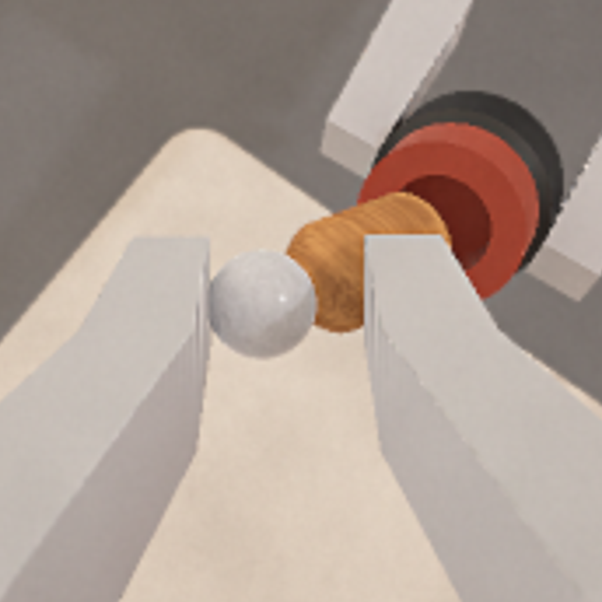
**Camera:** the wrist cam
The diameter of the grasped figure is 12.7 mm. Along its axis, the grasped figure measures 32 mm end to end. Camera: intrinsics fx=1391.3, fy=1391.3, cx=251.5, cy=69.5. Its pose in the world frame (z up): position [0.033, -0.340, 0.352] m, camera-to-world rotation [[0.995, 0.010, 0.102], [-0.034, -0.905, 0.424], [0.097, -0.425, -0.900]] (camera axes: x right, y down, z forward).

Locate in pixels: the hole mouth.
[439, 225]
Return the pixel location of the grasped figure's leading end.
[409, 244]
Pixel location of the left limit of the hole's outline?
[388, 219]
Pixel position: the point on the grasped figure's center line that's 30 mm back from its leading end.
[237, 314]
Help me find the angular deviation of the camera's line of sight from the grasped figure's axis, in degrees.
39°
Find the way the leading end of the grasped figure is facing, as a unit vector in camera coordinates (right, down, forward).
[0.67, -0.14, 0.73]
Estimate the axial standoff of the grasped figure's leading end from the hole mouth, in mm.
13 mm
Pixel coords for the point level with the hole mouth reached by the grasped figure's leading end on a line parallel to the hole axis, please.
[434, 211]
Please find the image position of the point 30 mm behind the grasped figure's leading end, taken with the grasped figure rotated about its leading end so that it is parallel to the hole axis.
[335, 342]
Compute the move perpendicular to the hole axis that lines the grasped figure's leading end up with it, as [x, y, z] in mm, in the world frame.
[0.6, -1.6, -0.9]
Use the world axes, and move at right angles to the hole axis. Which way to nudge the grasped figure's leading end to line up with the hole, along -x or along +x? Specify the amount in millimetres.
+x, 1 mm
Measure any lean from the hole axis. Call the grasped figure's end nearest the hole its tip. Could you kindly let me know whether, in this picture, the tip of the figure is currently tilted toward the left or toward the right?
The tip is tilted toward the right.
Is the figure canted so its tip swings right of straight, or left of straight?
Right
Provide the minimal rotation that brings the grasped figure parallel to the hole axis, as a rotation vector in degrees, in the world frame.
[0, 17, 14]
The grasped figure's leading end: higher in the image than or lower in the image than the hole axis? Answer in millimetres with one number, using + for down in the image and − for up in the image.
-2
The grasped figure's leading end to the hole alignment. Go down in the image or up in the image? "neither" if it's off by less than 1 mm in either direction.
Down
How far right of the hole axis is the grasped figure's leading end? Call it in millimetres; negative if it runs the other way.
-1
